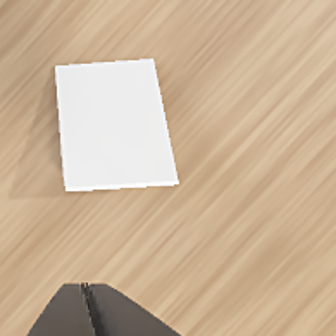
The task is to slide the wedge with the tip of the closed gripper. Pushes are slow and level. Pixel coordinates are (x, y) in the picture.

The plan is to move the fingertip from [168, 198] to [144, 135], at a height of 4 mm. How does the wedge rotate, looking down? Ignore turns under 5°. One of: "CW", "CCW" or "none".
CCW
